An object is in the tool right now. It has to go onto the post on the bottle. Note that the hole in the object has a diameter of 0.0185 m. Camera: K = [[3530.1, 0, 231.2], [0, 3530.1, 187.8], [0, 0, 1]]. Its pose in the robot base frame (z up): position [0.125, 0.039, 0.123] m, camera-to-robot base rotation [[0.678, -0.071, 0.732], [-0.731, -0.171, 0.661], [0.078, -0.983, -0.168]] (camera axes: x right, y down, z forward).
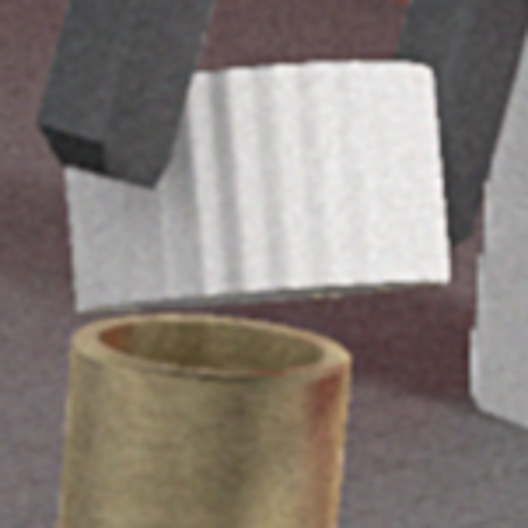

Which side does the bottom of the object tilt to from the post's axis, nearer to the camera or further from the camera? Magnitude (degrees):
13 degrees nearer
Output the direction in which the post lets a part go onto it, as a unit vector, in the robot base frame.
[0.00, 0.00, -1.00]
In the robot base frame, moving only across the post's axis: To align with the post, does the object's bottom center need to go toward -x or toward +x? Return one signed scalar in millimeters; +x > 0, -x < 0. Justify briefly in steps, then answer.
Move to the right ≈ -2.9 mm, along [0.67, -0.75, 0.00]
Move further from the camera ≈ 8.2 mm, along [0.75, 0.67, 0.00]
x: -2.9 × 0.67 + 8.2 × 0.75 = 4.2 mm
Final answer: +4.2
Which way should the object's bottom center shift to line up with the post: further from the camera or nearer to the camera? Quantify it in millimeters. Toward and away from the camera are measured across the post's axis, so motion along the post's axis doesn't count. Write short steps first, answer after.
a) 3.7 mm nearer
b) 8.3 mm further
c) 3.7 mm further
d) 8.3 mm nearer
Bottom at [262, 295], post at [211, 344]
Gap along the axis ≈ 5.0 mm
Pushed straight on, it lands at [256, 377]
Its miss has a component of 29.1 px nearer to the camera
Scale that way ≈ 3.52 px/mm
Offset = 29.1 / 3.52 = 8.3 mm
Final answer: b
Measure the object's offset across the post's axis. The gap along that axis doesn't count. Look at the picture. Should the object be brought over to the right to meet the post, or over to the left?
left
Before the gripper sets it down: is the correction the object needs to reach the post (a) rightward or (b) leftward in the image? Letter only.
b
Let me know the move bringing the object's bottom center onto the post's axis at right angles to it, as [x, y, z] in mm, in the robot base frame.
[4.2, 7.7, 0.0]
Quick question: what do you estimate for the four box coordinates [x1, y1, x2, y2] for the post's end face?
[72, 314, 349, 377]
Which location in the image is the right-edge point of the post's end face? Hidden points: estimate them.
[350, 355]
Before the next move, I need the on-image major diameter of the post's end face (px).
278
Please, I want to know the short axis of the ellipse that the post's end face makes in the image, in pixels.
59
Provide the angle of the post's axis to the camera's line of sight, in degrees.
78
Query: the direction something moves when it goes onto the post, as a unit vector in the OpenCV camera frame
[-0.08, 0.98, 0.17]
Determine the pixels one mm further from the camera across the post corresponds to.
3.4
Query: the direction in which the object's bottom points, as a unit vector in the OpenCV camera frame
[0.08, 0.99, -0.07]
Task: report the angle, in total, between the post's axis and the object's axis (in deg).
16
